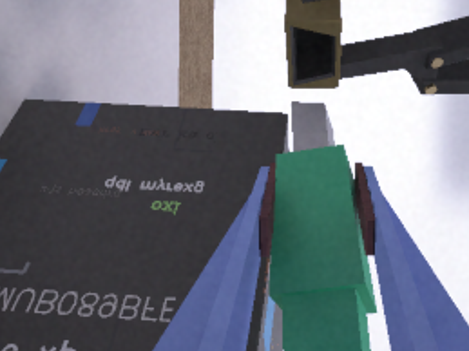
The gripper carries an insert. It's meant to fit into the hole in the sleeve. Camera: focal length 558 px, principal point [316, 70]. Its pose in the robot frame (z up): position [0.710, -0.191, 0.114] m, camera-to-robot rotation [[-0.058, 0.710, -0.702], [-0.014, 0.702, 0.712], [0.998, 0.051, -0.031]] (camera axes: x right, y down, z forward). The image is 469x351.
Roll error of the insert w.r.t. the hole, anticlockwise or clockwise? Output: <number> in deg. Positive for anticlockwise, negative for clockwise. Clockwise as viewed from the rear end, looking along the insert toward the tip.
11

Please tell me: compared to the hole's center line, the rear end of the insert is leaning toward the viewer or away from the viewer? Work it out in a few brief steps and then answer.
Tip at [313, 117]
50 mm back along its center line: [325, 286]
If it were straight, that would be at [314, 280]
The difference has a component of 7.2 px away from the viewer
At about 1.68 px/mm, that's 7.2 / 1.68 = 4.3 mm
Its rear end leans asin(4.3 / 50) = 5° that way, so its tip points toward the viewer
Answer: away

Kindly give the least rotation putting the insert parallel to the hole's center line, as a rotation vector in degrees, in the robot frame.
[0, 3, -5]

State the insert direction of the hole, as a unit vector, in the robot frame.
[-1.00, -0.02, -0.07]

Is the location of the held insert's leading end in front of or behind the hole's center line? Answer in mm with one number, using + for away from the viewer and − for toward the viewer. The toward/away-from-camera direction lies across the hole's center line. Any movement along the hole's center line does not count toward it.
7.9

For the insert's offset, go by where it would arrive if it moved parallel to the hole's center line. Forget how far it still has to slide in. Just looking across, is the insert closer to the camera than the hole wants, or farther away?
farther away

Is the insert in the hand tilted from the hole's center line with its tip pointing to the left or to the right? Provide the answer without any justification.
left

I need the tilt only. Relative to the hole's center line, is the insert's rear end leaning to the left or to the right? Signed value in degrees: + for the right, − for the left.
3

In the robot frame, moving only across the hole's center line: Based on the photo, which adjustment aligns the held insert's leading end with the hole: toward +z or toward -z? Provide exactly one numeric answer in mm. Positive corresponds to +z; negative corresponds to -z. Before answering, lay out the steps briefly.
Move to the right ≈ 0.0 mm, along [-0.07, -0.01, 1.00]
Move away from the viewer ≈ -7.9 mm, along [-0.02, 1.00, 0.01]
z: 0.0 × 1.0 + -7.9 × 0.01 = -0.1 mm
Answer: -0.1

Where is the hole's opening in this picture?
[313, 57]

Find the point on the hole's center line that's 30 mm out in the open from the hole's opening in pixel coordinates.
[313, 134]

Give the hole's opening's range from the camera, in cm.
17.5 cm

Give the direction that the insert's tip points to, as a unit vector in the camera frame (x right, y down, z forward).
[-0.06, -0.78, 0.62]

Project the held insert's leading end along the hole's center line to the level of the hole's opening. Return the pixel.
[313, 74]
